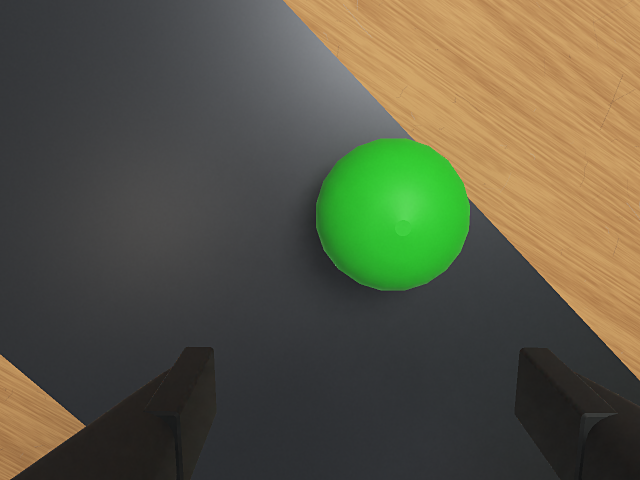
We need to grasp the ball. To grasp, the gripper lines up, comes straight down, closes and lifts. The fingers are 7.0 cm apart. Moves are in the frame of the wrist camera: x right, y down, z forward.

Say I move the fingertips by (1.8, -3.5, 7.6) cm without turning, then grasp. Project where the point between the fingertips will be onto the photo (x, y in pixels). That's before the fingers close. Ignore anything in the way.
(393, 234)

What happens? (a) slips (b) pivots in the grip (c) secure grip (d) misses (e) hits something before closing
a

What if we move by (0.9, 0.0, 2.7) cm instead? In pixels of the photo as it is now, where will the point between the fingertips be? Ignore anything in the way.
(389, 354)

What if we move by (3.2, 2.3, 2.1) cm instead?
(476, 444)

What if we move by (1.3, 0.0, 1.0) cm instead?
(414, 370)
